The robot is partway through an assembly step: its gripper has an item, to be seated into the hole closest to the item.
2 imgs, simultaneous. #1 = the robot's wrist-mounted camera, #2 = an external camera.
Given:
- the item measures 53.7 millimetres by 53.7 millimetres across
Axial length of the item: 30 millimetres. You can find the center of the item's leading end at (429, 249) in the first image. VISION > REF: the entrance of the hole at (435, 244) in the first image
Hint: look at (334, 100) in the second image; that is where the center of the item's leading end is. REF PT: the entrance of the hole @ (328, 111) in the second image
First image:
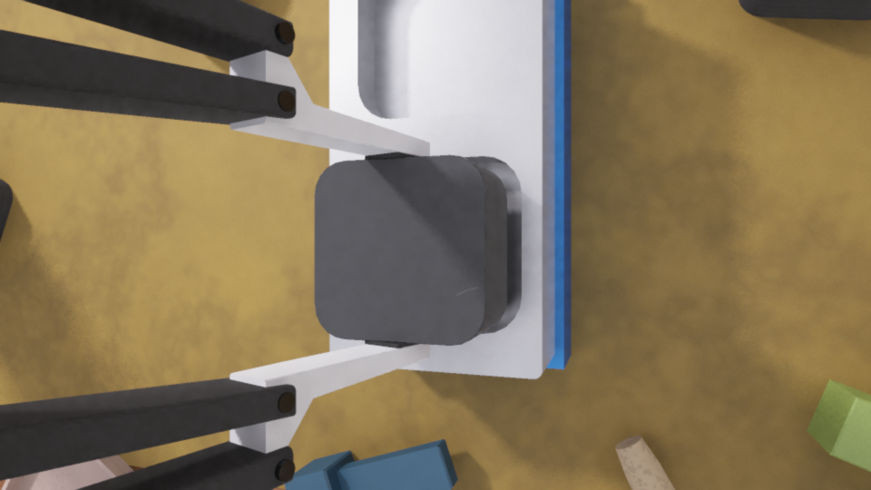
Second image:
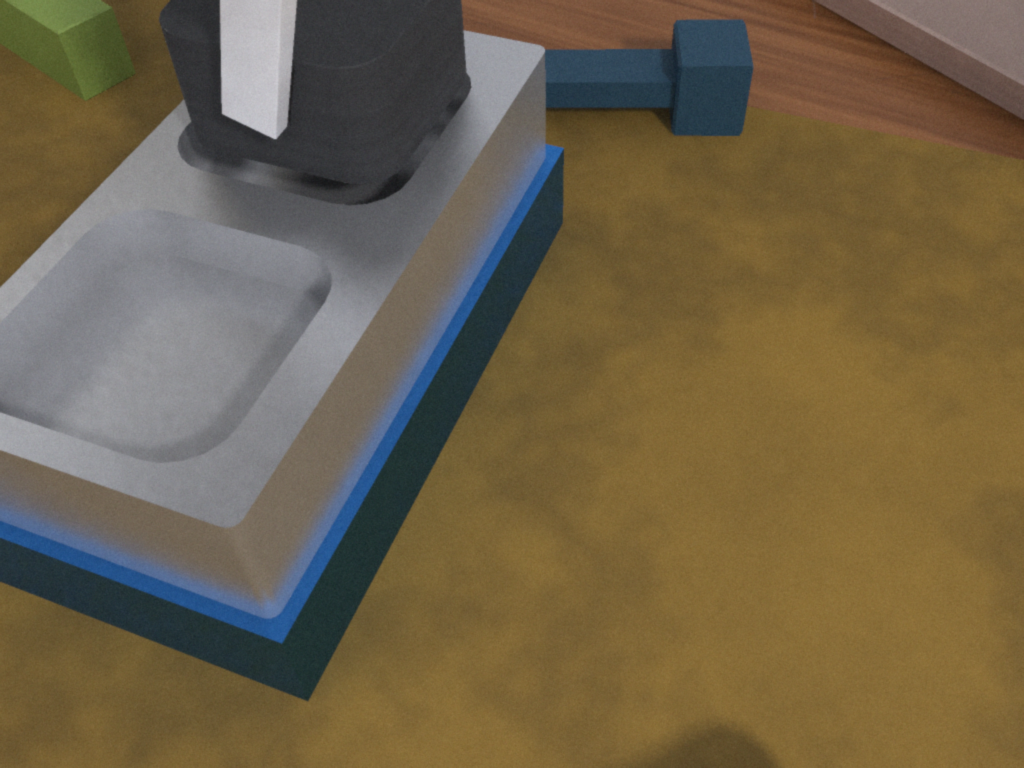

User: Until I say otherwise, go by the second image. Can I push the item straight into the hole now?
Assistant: Not yet. Shift the item 2.0 mm to the left. Then slide it straight in.
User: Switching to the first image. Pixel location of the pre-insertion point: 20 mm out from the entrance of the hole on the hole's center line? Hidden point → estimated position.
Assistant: (414, 244)
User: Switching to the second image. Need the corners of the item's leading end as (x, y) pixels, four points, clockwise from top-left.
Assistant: (291, 23), (479, 61), (385, 193), (178, 143)
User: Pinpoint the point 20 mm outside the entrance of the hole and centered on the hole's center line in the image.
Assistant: (313, 38)
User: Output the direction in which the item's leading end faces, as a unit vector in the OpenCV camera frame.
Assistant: [0.03, 0.64, 0.77]
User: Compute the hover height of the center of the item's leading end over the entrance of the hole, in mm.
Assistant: 2.5
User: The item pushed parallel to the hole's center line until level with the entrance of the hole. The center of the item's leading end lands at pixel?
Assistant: (336, 109)
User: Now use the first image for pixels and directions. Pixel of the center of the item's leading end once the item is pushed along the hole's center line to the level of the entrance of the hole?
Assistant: (431, 249)
